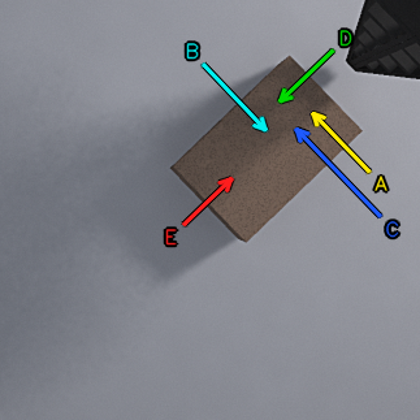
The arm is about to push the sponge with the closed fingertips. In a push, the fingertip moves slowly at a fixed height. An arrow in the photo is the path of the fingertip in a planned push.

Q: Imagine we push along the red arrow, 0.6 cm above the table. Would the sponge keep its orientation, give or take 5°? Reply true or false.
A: true
